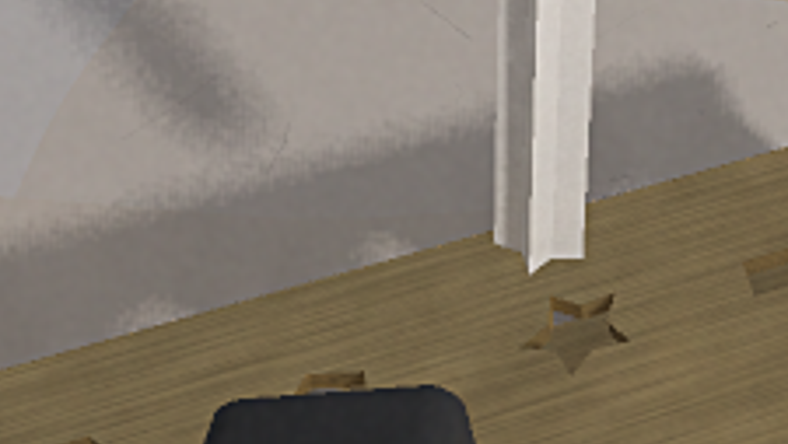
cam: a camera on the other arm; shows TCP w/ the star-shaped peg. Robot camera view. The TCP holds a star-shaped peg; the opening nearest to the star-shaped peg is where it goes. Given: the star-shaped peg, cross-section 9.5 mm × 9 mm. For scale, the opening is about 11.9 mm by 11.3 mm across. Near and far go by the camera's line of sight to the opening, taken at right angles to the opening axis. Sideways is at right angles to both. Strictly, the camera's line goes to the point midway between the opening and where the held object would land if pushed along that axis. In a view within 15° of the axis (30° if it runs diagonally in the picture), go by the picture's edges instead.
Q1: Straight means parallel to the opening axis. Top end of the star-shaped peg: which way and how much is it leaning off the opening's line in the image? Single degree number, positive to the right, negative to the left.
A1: 10°
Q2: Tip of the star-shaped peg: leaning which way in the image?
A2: Left
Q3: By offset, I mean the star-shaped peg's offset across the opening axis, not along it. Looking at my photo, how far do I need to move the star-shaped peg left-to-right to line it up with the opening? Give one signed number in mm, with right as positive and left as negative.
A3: +1.5 mm
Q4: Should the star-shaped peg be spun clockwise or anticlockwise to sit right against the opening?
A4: anticlockwise
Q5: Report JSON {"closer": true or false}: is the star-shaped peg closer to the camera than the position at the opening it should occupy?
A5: {"closer": false}
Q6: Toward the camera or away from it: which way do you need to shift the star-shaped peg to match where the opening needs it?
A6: Toward
